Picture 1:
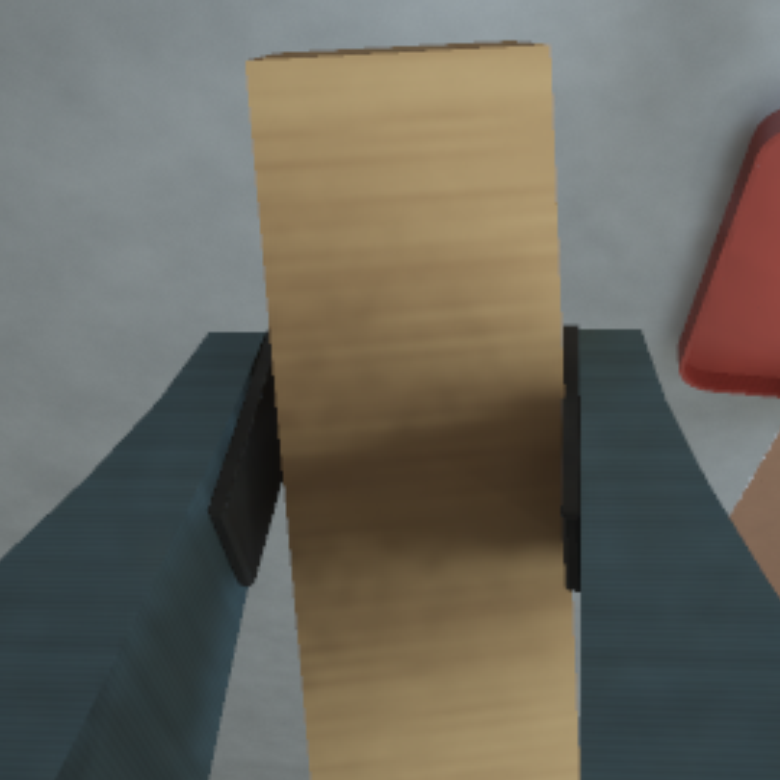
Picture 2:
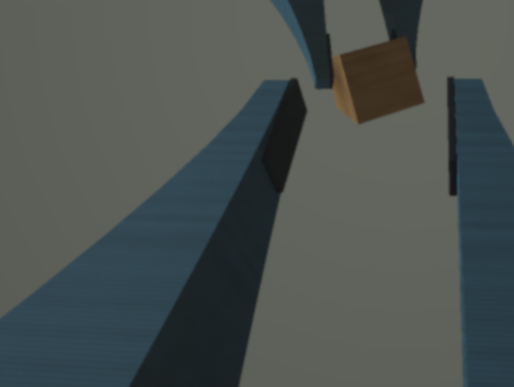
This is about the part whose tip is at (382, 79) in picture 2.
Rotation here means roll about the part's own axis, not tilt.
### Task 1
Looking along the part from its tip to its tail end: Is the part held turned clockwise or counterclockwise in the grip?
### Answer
counterclockwise
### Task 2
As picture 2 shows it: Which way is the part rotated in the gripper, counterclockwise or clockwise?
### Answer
counterclockwise
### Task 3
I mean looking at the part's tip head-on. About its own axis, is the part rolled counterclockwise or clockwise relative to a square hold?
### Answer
counterclockwise
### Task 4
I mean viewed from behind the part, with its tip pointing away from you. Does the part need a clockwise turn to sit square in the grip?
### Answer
no
